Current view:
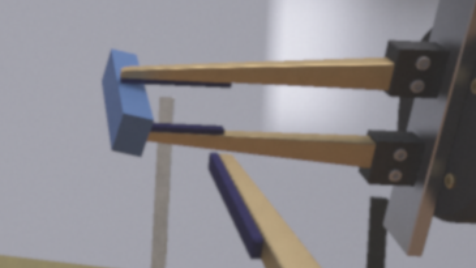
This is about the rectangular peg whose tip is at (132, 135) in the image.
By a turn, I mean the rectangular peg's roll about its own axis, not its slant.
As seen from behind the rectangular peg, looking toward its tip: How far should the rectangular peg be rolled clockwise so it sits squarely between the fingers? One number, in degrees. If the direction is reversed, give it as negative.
11

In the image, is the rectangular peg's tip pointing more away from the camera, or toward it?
toward
